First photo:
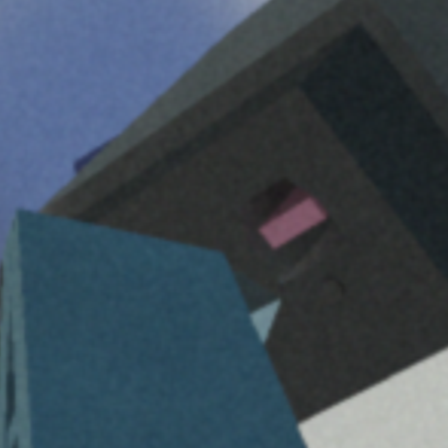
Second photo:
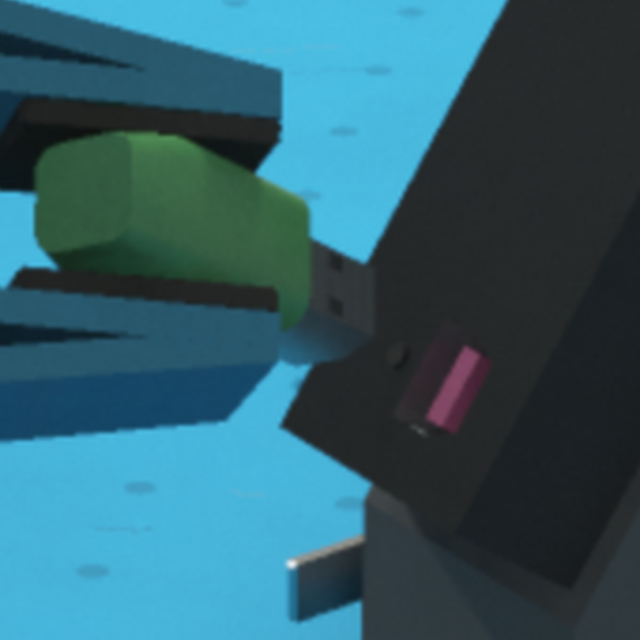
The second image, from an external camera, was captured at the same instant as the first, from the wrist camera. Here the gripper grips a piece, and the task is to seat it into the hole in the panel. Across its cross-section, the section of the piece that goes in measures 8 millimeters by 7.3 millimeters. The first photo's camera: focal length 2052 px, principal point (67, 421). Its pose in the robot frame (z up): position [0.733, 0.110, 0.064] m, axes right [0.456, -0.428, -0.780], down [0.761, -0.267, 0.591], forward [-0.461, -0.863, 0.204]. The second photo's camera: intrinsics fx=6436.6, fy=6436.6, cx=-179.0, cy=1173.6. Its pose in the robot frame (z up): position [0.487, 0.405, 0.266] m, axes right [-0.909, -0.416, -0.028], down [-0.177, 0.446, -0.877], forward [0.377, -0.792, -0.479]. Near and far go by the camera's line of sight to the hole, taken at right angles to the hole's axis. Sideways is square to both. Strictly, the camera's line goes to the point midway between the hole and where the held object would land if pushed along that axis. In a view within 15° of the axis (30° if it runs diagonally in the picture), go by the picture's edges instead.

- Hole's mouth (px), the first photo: (287, 228)
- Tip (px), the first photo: (233, 314)
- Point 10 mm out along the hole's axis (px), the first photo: (239, 283)
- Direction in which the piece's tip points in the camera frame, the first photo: [0.62, -0.31, 0.72]
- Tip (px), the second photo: (336, 311)
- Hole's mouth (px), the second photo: (445, 382)
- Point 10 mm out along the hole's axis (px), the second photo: (357, 338)
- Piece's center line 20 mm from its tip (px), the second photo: (193, 244)
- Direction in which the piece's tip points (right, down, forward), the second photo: [0.61, 0.15, 0.78]
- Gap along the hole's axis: 11.8 mm
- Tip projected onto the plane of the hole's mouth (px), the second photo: (441, 364)
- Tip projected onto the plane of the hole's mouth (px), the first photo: (290, 247)
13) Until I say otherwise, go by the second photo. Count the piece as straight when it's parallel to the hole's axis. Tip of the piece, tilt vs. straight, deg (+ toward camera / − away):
-15°
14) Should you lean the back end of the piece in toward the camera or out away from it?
away
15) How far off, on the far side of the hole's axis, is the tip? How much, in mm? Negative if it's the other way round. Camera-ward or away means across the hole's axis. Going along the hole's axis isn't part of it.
+1.6
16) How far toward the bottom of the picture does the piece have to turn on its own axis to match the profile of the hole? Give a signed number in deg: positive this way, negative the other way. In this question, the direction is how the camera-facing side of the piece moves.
+33
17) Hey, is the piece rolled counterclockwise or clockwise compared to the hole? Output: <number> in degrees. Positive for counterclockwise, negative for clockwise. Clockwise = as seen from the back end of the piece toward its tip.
+33
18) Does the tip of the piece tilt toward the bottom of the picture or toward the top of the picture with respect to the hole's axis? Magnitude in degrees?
1 degree up
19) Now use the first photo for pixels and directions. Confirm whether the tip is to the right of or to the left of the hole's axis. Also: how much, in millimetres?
1.3 mm right
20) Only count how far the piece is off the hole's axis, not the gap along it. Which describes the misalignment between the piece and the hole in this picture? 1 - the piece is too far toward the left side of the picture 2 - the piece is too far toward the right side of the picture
2
